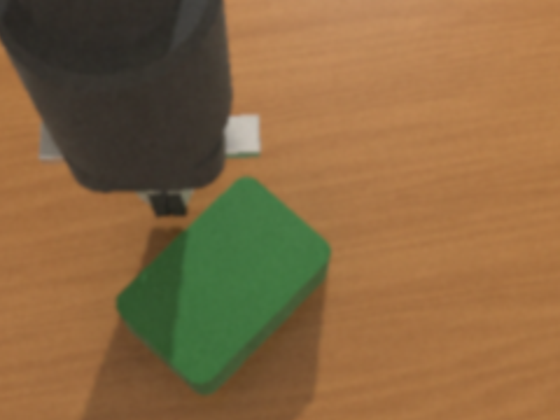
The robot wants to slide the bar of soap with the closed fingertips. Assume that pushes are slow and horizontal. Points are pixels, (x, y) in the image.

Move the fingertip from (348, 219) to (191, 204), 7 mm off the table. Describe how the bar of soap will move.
It slides, and turns counterclockwise by about 30° (seen from above).
